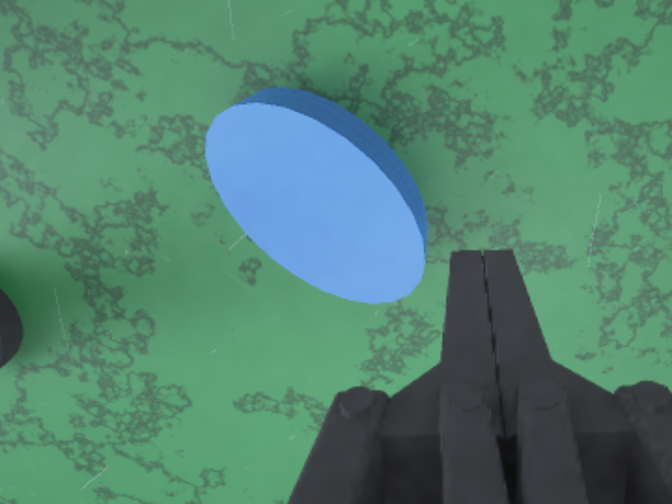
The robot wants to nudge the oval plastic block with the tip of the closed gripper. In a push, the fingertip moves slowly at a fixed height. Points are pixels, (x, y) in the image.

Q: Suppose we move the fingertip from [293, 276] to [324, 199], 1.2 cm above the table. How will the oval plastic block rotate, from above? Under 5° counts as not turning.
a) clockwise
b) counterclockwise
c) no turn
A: c
